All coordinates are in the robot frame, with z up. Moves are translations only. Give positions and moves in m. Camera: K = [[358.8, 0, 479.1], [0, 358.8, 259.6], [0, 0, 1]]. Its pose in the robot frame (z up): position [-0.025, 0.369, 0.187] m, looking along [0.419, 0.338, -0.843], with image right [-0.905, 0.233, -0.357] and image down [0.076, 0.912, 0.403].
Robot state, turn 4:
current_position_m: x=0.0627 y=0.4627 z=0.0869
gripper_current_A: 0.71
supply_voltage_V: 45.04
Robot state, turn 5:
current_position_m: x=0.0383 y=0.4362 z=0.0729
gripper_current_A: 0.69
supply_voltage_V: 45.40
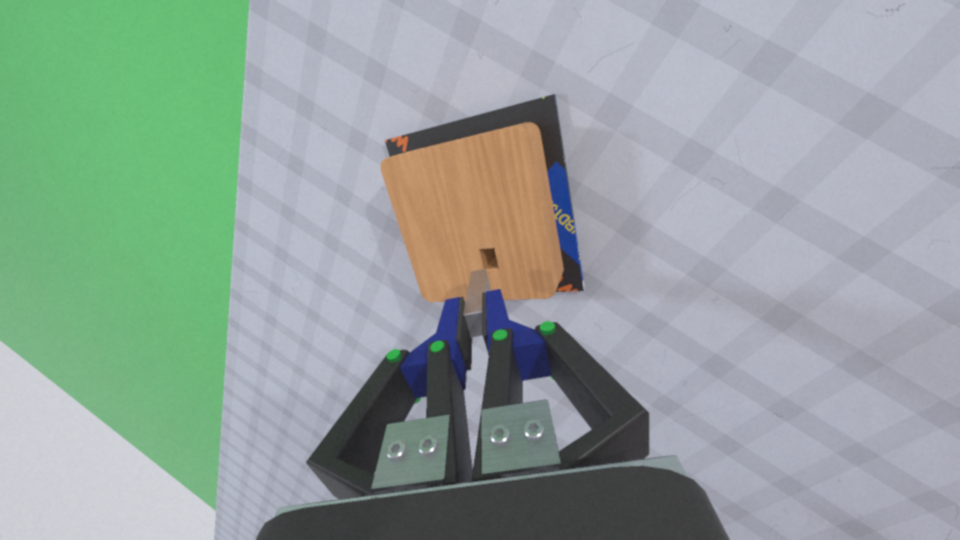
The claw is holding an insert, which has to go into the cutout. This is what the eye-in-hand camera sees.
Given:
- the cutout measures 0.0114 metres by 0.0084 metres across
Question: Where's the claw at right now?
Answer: x=0.0383 y=0.4362 z=0.0729
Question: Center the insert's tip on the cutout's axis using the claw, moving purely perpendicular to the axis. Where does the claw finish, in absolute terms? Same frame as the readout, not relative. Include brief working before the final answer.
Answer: Now at x=0.0383 y=0.4362 z=0.0729
Move by x=-0.0003 y=-0.0047 z=0.0000
x: 0.0383 - 0.0003 = 0.0380
y: 0.4362 - 0.0047 = 0.4315
z: 0.0729 + 0.0000 = 0.0729
Answer: x=0.0380 y=0.4315 z=0.0729
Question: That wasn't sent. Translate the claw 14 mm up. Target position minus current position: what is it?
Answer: x=0.0000 y=0.0000 z=0.0140
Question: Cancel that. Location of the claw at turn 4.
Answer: x=0.0627 y=0.4627 z=0.0869
